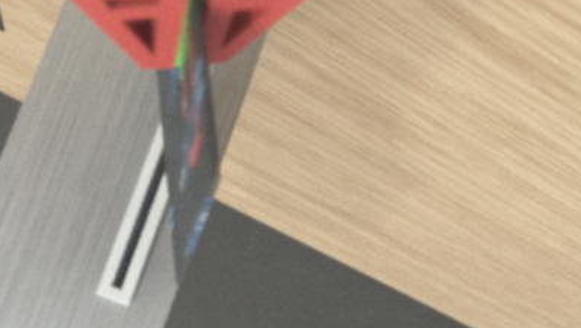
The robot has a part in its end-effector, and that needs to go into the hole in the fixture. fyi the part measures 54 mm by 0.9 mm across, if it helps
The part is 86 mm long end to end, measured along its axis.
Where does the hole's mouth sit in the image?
(161, 165)

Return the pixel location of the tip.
(166, 158)

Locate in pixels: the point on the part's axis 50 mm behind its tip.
(178, 70)

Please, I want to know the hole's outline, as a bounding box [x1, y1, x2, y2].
[111, 49, 208, 288]

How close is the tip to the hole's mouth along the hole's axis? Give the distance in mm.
0 mm

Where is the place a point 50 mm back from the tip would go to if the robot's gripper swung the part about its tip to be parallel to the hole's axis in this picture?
(186, 73)

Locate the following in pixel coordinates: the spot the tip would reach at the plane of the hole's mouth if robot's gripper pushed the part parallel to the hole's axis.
(166, 159)

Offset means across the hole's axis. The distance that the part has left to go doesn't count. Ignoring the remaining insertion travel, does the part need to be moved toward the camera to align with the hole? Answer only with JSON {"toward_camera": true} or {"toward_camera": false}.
{"toward_camera": true}

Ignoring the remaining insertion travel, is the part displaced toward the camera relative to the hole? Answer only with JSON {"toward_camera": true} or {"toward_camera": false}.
{"toward_camera": false}

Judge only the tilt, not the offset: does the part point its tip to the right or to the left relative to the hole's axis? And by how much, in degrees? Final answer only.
Right, 1°

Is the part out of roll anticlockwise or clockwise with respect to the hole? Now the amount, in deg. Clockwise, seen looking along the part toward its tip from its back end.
Anticlockwise, 24°

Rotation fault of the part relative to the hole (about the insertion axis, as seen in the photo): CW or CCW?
CCW

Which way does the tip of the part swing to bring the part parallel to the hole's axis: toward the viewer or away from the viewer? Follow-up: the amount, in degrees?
0°
